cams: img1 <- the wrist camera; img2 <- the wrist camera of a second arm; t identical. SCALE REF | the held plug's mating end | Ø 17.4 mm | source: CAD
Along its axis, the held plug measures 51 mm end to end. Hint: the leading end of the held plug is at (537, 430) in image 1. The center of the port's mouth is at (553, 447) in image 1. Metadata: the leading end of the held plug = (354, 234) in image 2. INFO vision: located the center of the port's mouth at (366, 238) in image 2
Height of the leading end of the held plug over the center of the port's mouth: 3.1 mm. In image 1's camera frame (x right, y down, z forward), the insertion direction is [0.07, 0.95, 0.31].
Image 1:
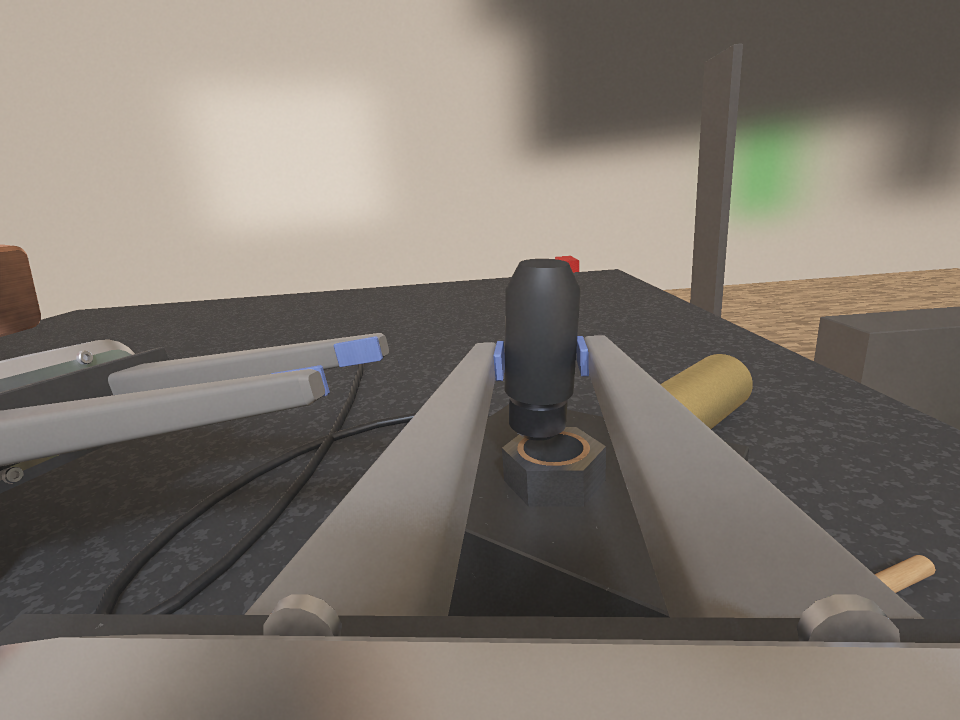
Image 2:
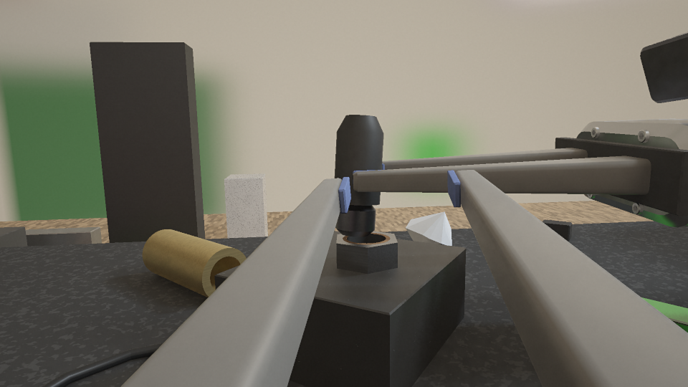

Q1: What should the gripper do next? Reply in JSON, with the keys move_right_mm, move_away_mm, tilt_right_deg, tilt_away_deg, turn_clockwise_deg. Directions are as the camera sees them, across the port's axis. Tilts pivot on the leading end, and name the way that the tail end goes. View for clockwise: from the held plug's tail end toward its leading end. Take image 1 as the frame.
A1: {"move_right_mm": 4.7, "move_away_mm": -5.2, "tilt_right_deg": -4, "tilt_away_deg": 4, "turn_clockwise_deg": 0}

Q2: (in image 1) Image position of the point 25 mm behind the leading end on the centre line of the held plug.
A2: (540, 354)

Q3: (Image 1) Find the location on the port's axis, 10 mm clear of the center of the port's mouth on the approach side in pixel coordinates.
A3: (552, 416)

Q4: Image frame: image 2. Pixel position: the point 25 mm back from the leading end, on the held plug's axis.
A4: (357, 177)

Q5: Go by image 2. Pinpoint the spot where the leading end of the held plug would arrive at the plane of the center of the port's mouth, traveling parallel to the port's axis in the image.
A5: (354, 241)

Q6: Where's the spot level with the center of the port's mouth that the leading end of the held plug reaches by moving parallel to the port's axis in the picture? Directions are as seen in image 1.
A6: (537, 439)

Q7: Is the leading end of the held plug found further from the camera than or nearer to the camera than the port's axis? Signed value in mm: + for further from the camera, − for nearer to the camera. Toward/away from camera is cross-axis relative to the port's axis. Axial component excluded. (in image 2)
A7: -4.8

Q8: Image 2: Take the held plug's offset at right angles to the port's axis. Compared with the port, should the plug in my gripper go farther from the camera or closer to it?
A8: It should go farther from the camera.
